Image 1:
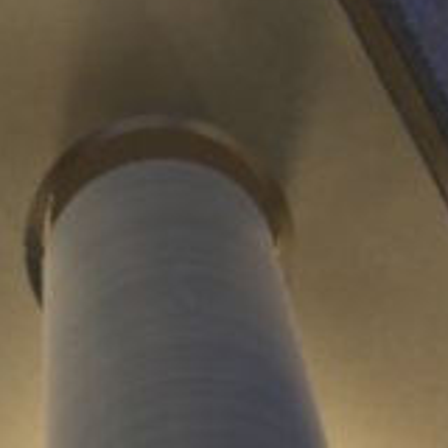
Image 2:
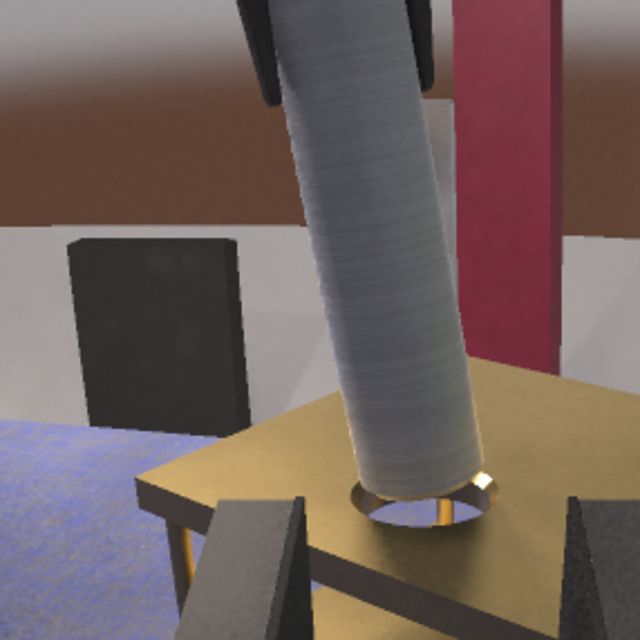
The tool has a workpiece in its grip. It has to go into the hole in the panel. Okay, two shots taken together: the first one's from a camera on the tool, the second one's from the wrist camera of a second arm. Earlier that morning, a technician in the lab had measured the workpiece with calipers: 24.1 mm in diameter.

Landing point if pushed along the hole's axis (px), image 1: (160, 250)
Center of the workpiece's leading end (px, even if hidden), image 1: (158, 260)
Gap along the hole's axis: 2.7 mm

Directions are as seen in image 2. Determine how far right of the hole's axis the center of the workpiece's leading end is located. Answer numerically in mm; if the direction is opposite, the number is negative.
-0.1
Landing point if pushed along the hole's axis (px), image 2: (424, 492)
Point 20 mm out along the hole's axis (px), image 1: (146, 322)
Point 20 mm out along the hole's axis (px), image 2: (422, 394)
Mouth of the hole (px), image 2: (424, 492)
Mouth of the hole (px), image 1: (160, 247)

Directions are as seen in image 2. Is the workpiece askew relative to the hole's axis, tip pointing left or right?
Right

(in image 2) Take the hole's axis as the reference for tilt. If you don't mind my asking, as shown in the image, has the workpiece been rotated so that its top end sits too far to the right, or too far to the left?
Its top end sits 8° too far to the left.
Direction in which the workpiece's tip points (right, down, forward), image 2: [0.17, 0.91, 0.38]
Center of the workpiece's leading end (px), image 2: (423, 479)

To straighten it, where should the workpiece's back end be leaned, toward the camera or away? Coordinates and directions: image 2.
It should be leaned toward the camera.

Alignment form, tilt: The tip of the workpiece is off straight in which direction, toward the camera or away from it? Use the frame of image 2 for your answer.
The tip is off straight by 2° toward the camera.

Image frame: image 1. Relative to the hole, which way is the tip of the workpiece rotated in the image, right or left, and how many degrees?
Left, 8 degrees

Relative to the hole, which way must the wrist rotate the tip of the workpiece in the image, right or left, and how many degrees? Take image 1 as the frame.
Right, 8 degrees
